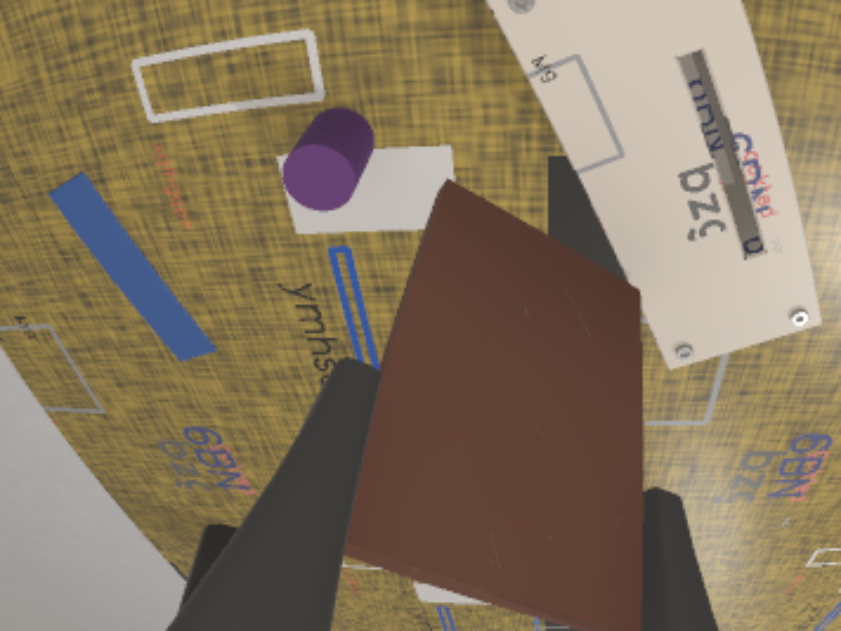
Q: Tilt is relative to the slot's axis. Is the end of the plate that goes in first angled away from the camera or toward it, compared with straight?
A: toward
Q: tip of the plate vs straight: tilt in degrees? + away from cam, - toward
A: -2.9°
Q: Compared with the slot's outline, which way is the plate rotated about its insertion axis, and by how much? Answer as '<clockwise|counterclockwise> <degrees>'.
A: counterclockwise 31.1
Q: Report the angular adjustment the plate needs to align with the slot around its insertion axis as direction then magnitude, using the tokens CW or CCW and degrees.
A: CW 31.1
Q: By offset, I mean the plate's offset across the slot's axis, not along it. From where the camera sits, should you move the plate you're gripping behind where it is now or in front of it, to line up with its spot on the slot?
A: In front
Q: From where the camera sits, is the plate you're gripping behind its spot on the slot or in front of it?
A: Behind
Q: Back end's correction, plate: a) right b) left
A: a
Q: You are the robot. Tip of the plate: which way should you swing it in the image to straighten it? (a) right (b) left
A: b
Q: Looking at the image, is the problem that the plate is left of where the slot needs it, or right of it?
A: It's left of it.
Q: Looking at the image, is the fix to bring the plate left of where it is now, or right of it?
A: The fix is to bring it right.
